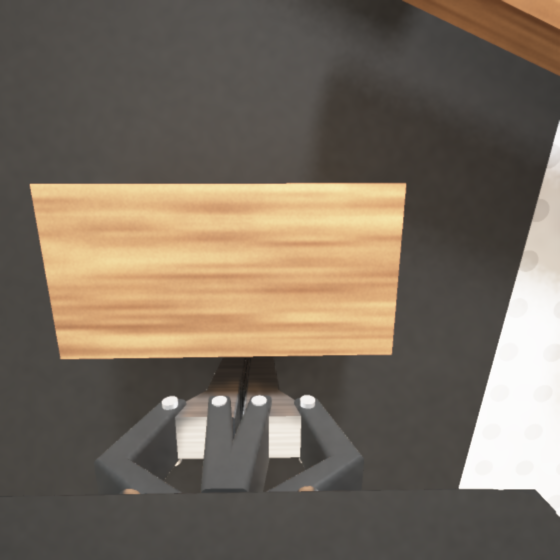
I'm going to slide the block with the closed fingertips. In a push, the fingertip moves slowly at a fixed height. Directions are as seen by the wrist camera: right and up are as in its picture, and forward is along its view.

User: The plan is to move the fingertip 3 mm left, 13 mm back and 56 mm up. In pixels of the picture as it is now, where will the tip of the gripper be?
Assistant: [236, 236]

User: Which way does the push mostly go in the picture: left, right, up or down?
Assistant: up

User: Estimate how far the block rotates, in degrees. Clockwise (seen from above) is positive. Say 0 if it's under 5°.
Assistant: 0
